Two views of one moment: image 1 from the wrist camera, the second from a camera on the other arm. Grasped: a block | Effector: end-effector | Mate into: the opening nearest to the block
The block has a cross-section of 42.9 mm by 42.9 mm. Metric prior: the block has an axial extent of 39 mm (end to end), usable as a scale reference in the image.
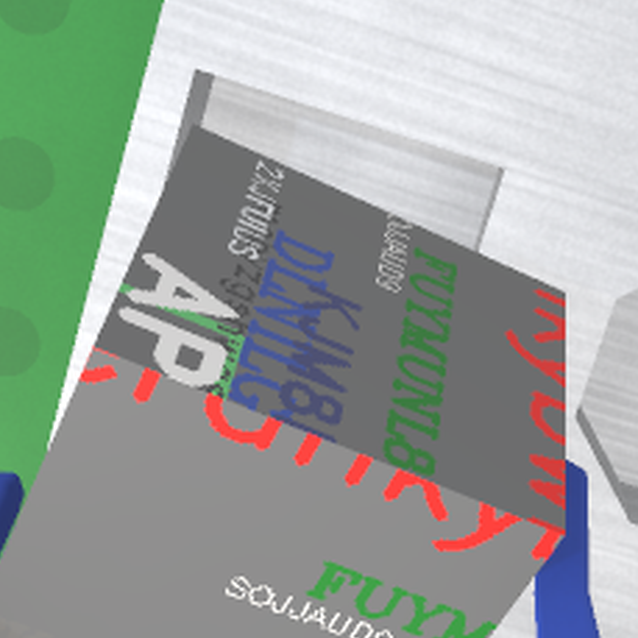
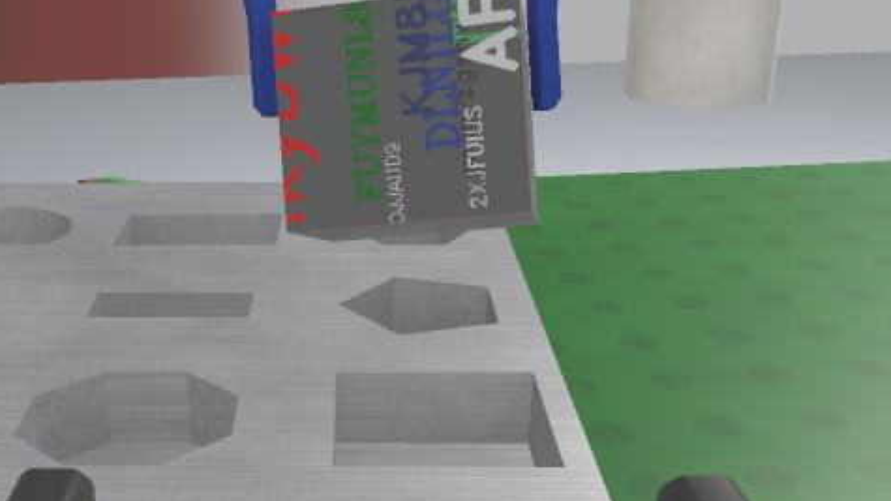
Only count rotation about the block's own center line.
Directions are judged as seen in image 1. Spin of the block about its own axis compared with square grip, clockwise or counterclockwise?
clockwise
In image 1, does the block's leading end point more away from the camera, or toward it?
away
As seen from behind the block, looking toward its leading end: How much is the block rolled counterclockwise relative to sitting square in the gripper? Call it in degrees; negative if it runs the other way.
-30.4
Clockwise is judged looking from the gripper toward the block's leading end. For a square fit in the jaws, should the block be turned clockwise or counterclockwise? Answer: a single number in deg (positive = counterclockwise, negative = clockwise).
30.4
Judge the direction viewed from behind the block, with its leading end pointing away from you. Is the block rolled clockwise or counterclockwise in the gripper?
clockwise
